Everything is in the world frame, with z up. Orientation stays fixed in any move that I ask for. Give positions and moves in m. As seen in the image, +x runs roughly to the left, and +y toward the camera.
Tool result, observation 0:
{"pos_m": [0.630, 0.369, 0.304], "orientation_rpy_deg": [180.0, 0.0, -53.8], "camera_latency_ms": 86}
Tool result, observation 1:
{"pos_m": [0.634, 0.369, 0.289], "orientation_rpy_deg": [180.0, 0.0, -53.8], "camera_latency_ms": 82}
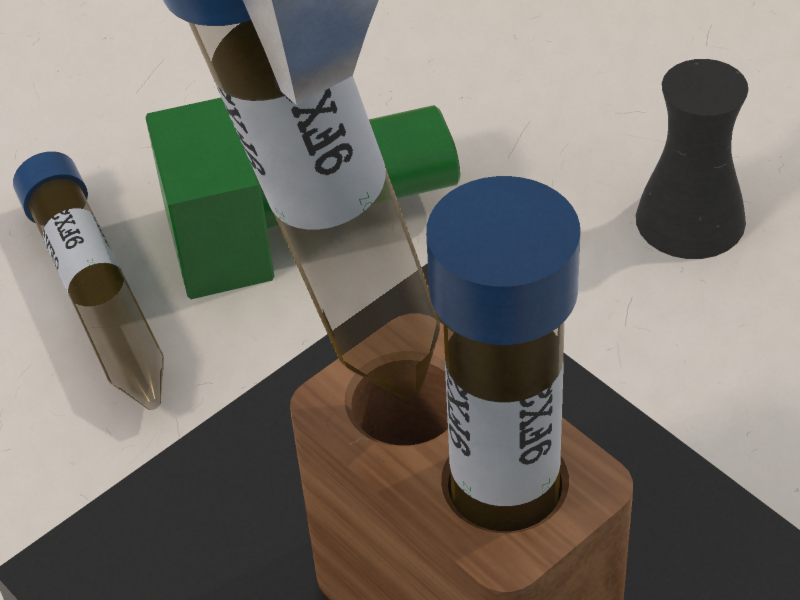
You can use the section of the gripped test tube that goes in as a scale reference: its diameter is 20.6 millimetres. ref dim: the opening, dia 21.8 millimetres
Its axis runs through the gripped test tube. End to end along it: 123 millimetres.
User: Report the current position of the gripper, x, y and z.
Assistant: [0.634, 0.369, 0.289]
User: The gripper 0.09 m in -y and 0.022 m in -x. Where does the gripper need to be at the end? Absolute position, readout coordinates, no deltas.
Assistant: [0.612, 0.279, 0.289]
